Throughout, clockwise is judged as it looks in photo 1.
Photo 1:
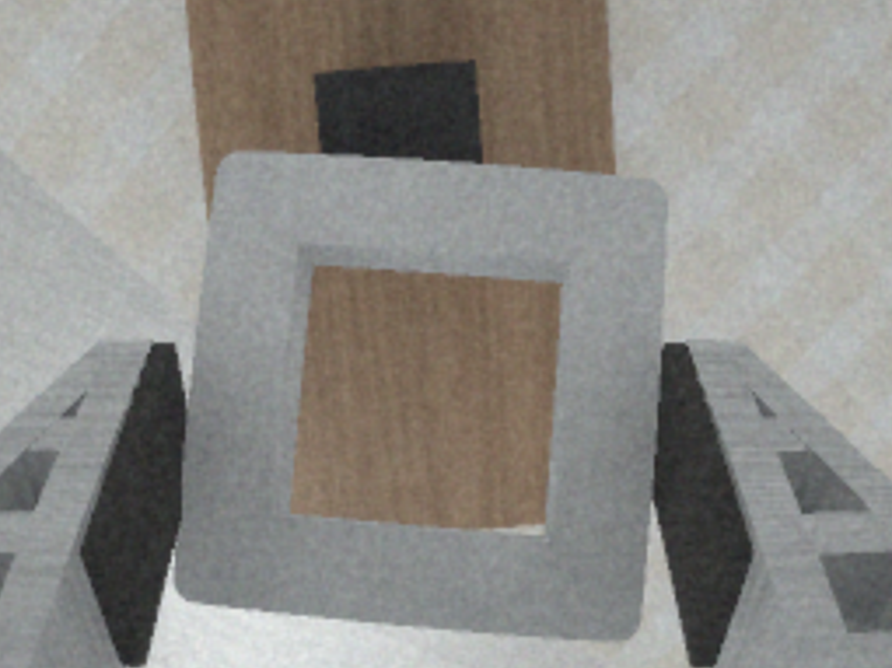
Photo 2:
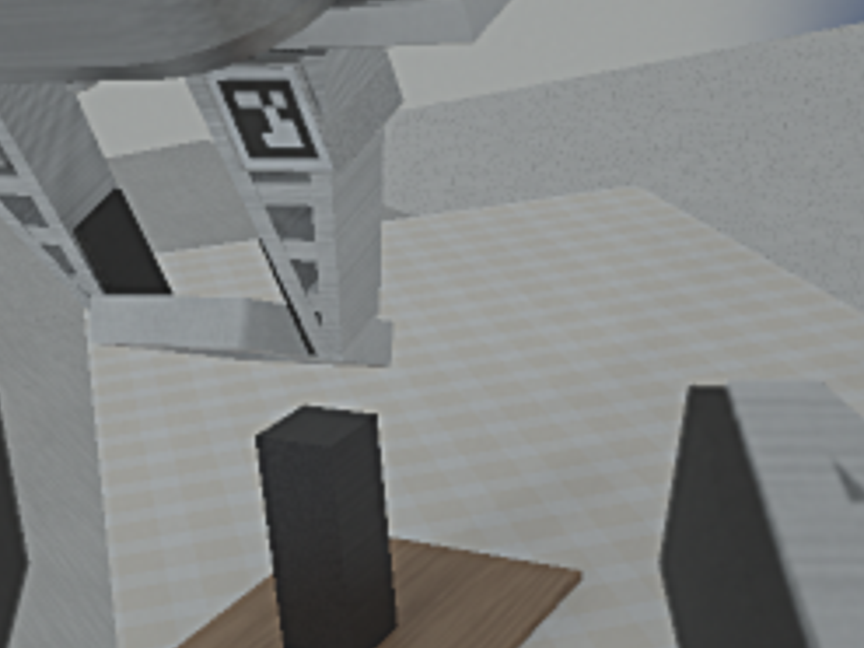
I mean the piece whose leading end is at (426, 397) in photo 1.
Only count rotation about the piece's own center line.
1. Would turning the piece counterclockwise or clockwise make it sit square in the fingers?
counterclockwise
